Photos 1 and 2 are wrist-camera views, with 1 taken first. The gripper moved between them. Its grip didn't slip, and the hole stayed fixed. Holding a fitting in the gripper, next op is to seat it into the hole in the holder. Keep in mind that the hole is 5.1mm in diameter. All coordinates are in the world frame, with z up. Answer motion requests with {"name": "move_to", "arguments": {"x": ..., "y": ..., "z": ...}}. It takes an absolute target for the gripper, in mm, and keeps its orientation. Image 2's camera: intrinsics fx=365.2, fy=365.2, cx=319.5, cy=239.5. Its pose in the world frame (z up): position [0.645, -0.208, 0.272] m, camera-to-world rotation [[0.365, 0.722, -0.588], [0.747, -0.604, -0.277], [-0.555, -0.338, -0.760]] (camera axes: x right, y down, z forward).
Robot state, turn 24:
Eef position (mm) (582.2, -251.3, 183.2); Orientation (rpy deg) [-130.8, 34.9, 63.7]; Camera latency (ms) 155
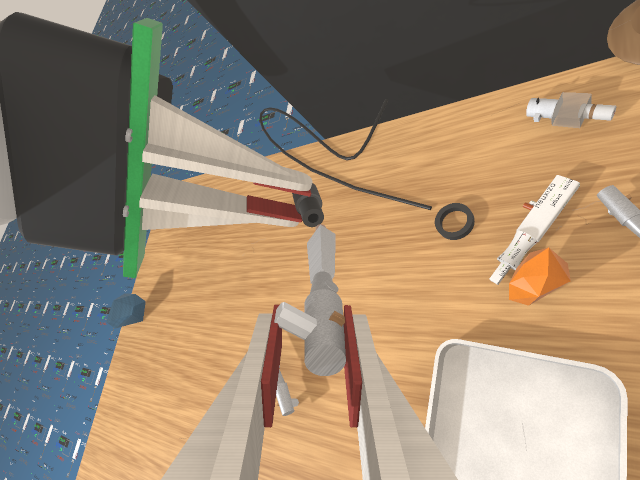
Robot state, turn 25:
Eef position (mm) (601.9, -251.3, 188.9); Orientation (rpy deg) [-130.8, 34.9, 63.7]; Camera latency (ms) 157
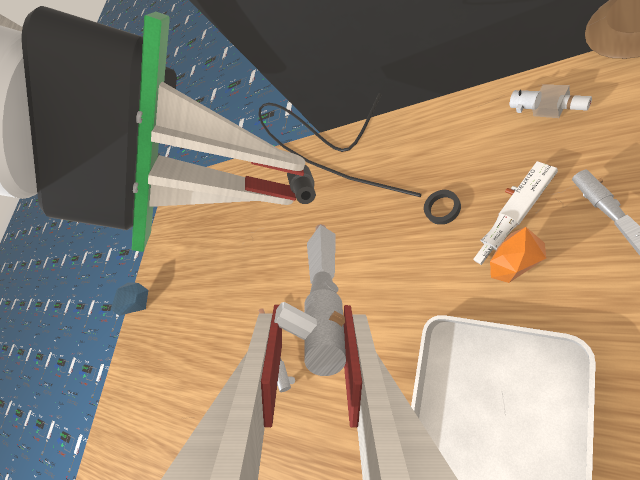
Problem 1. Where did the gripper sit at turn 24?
(582.2, -251.3, 183.2)
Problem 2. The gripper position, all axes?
(601.9, -251.3, 188.9)
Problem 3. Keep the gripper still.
{"name": "move_to", "arguments": {"x": 601.9, "y": -251.3, "z": 188.9}}
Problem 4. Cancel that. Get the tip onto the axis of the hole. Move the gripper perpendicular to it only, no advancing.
{"name": "move_to", "arguments": {"x": 601.8, "y": -252.9, "z": 189.4}}
